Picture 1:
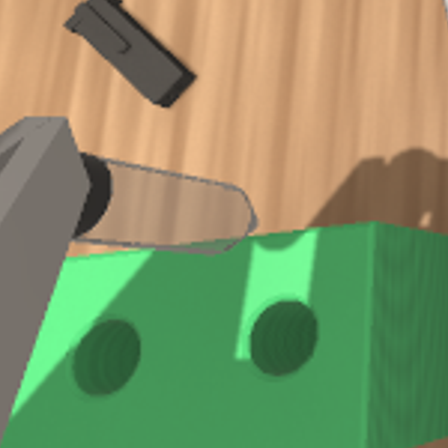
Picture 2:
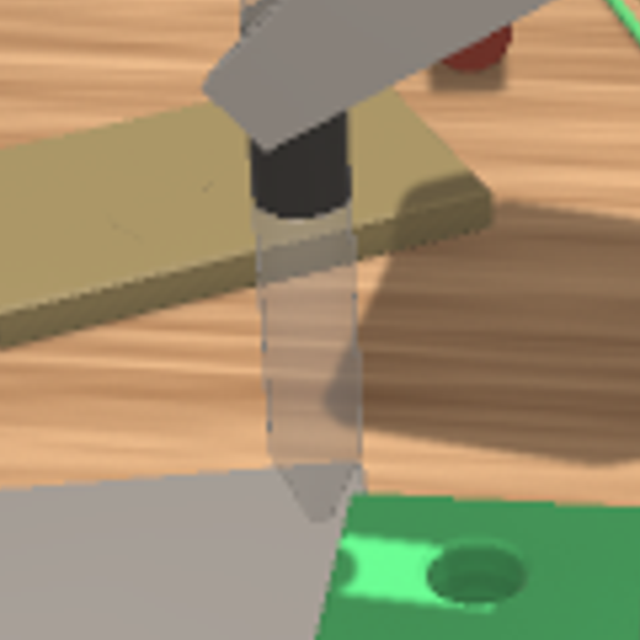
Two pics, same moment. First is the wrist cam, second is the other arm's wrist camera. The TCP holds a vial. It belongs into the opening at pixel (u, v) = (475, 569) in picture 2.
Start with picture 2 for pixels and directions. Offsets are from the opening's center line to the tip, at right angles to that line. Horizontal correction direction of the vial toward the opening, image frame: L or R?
R
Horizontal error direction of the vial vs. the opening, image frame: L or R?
L
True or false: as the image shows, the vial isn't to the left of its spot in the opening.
False
